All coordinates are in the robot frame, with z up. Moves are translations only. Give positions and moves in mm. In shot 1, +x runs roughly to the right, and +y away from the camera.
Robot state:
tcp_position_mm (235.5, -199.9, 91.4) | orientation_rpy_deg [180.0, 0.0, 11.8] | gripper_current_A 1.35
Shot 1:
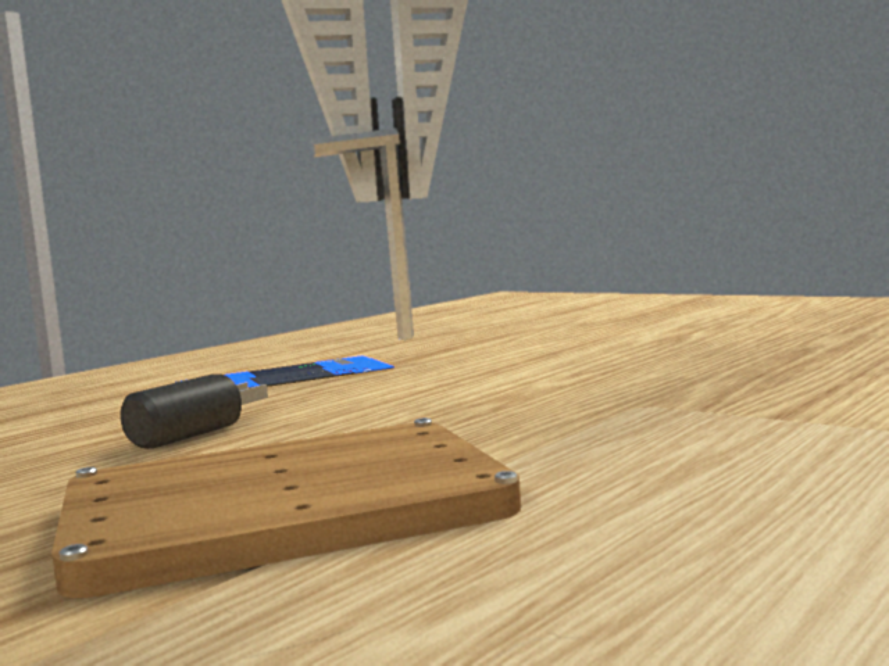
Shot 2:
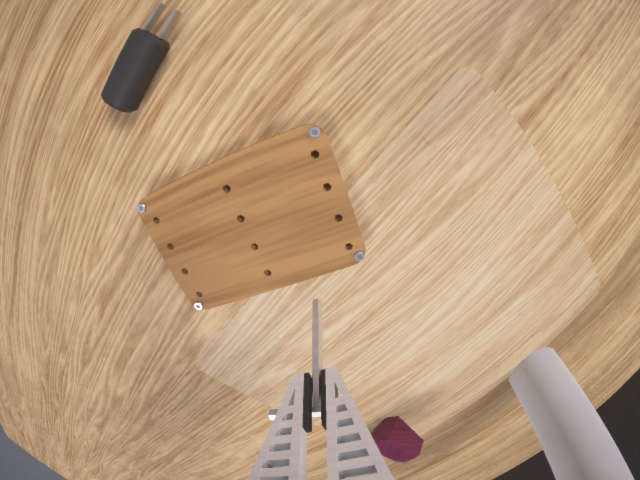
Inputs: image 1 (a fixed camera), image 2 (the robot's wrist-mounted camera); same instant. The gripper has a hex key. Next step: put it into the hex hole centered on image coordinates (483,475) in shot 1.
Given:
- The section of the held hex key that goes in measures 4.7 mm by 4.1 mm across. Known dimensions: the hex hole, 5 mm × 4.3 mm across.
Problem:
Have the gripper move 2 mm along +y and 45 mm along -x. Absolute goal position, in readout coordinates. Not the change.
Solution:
(190.5, -197.9, 91.4)
